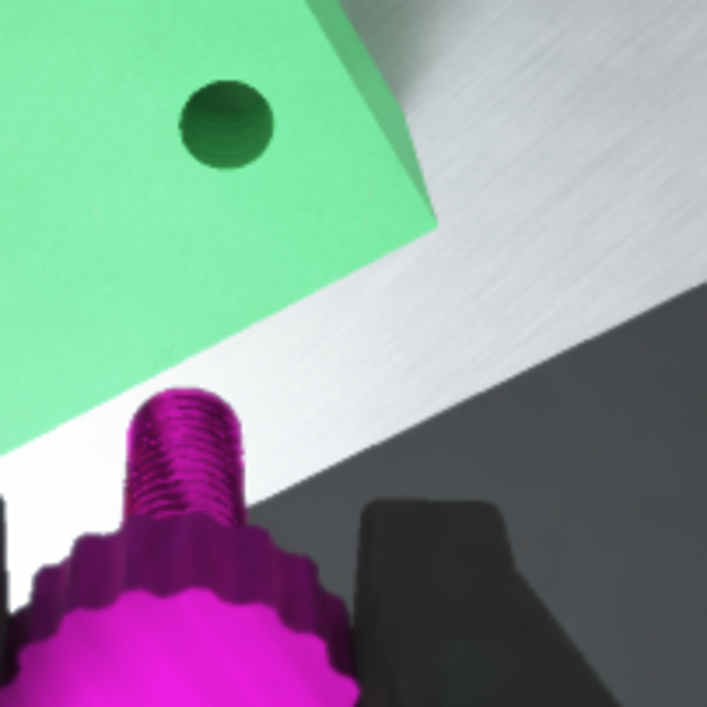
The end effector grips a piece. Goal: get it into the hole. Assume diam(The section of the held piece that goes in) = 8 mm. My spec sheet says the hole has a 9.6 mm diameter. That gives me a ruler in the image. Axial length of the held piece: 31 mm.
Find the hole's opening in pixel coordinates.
(226, 125)
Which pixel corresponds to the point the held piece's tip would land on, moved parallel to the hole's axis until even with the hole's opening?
(191, 113)
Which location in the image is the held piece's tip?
(185, 434)
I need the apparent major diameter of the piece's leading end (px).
114 px
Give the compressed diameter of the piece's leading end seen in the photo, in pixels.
98 px
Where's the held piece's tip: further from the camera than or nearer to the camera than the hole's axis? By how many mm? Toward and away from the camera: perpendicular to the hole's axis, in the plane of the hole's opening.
Nearer, 1 mm
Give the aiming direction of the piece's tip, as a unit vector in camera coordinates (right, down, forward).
[0.07, -0.45, 0.89]
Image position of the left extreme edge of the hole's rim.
(179, 126)
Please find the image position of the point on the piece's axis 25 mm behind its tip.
(180, 667)
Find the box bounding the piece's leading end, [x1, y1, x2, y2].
[128, 384, 242, 482]
